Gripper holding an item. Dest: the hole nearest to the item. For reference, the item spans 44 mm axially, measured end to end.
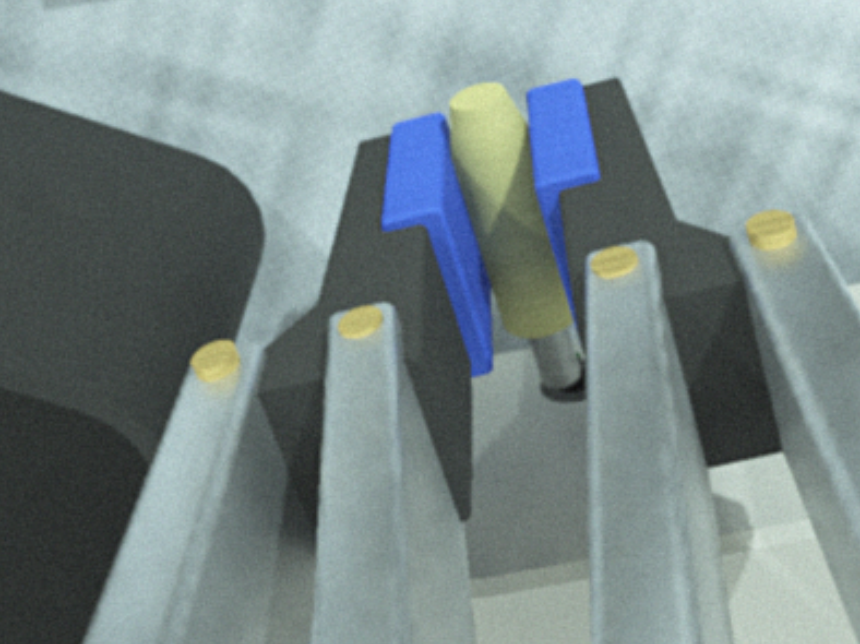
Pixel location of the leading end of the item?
(562,379)
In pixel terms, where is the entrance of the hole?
(576,380)
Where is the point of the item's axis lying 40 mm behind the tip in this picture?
(484,121)
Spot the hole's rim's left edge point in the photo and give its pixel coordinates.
(555,385)
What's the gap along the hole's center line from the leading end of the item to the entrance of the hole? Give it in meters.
0.003 m
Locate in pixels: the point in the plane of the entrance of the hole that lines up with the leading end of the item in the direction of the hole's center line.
(567,399)
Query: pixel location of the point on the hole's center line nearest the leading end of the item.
(571,360)
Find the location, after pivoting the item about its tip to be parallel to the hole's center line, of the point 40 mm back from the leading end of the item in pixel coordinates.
(497,111)
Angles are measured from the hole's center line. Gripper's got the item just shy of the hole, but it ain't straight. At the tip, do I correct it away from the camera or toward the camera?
Toward
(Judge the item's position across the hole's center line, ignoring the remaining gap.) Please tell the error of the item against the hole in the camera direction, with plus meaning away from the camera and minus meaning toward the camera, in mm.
-4 mm
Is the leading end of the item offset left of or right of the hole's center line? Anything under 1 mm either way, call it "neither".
left
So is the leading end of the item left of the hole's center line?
yes
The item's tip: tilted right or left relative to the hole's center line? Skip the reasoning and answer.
right
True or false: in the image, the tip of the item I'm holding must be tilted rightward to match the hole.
False
